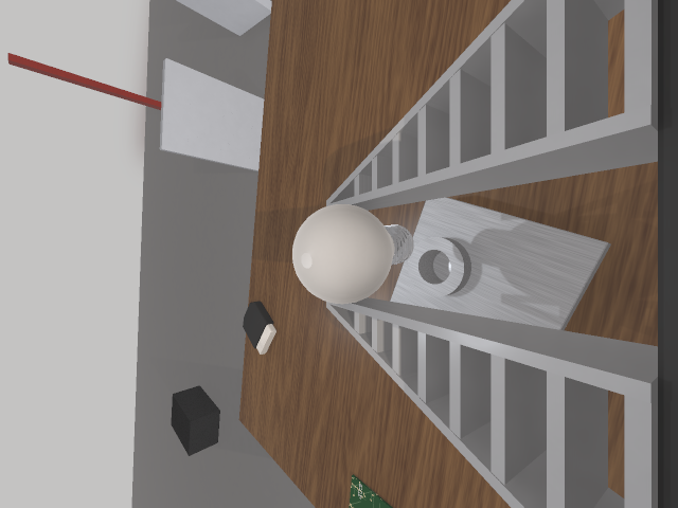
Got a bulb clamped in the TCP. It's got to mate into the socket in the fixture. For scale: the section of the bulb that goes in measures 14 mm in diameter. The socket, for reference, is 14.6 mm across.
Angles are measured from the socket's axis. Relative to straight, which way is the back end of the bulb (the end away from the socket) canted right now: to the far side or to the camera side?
Camera side
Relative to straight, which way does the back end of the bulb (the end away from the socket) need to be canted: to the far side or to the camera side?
Far side
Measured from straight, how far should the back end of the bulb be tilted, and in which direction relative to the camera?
3°, away from the camera
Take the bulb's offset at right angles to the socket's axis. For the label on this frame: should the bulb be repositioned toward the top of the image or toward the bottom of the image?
Bottom
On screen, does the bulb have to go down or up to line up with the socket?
Down
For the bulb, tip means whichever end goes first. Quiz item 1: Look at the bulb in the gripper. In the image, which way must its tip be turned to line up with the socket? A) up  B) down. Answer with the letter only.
B
